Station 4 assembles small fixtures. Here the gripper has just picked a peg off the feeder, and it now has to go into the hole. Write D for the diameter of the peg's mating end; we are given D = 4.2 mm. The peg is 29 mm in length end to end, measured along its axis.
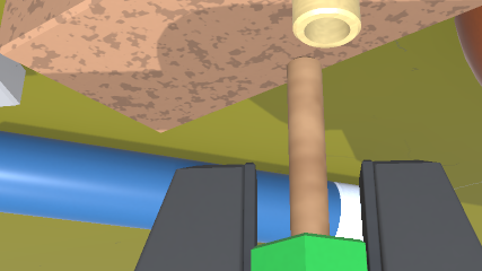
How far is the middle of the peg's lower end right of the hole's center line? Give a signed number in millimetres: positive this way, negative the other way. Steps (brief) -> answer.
Tip at (304, 63), hole at (327, 30)
Gap along the axis ≈ 0.2 mm
Pushed straight in, it lands at (304, 62)
Its miss has a component of 24.4 px left
Scale that way ≈ 8.53 px/mm
Offset = 24.4 / 8.53 = 2.9 mm
Answer: -2.9
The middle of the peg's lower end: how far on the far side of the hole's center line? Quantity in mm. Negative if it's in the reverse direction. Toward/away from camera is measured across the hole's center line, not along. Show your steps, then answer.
Tip at (304, 63), hole at (327, 30)
Gap along the axis ≈ 0.2 mm
Pushed straight in, it lands at (304, 62)
Its miss has a component of 30.3 px farther from the camera
Scale that way ≈ 4.69 px/mm
Offset = 30.3 / 4.69 = 6.5 mm
Answer: 6.5
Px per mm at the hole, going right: 8.8
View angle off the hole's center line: 56°
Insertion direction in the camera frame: [-0.03, -0.87, 0.49]
